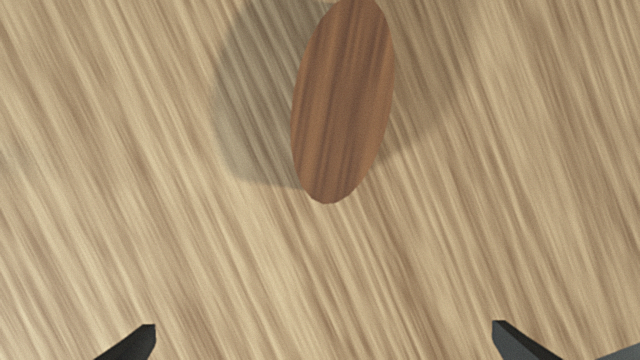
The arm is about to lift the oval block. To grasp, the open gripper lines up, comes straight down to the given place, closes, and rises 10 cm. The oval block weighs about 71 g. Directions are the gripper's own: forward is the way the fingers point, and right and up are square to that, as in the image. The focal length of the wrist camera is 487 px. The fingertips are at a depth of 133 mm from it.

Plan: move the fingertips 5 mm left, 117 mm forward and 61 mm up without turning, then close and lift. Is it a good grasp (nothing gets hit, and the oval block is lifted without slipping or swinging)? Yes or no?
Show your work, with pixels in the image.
Open fingertips: (217, 110) and (403, 108)
Their height above the table: 22 mm
Way in: clear.
The fingers overlap it by 11 mm from their tips.
Width at the pads: 47 mm
Once gripped, the pads press on it about 5° from head-on.
Weight: about 71 g
Center of mass: (340, 102), 3 mm horizontally from the middle of where it's gripped
The pads can hold that.
Answer: Yes

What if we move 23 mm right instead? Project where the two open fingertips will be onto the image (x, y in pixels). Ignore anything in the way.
(241, 332) and (577, 328)

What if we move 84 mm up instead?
(136, 14) and (504, 9)

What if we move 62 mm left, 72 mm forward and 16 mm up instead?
(61, 220) and (282, 217)
